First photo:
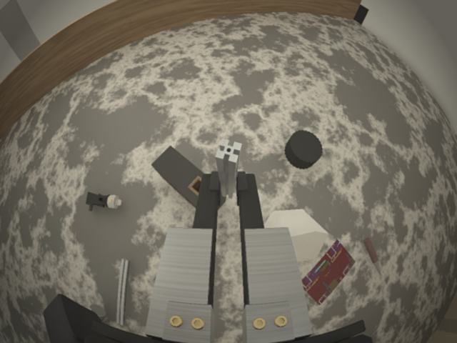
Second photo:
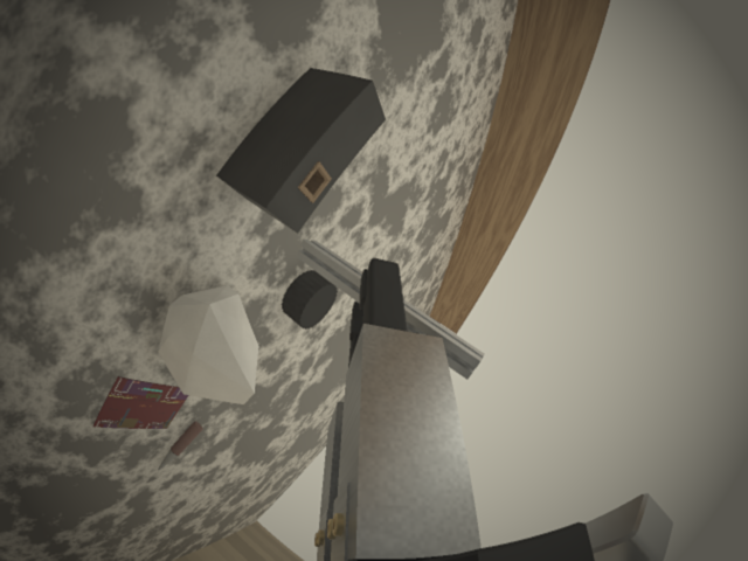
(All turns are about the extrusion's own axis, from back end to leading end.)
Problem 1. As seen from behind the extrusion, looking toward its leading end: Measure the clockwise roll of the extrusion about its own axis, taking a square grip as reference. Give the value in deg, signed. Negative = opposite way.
17
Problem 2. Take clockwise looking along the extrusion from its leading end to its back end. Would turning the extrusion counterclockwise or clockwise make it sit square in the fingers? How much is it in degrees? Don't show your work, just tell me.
Clockwise, 17 degrees
